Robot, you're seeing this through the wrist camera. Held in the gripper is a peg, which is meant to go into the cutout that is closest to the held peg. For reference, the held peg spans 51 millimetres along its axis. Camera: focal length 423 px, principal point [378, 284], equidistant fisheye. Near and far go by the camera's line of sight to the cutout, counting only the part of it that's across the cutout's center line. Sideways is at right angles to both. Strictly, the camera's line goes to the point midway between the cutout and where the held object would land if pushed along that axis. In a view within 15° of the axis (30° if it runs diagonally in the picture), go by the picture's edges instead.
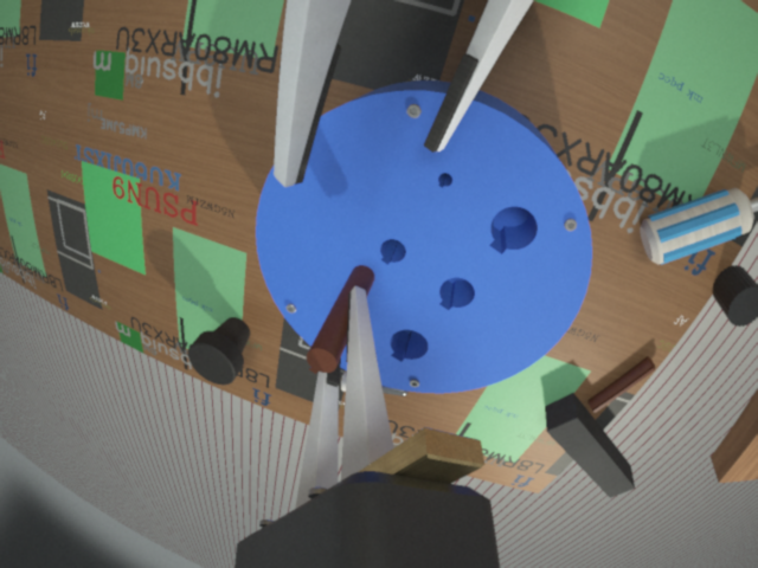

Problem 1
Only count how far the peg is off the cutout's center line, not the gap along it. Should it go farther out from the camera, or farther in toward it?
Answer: Farther in toward the camera, 6.1 mm.
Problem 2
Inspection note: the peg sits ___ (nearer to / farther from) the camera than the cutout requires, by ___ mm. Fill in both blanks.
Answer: Farther from, 6.1 mm
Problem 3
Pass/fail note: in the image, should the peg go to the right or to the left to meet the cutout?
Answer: To the right
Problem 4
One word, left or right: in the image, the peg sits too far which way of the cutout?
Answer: left
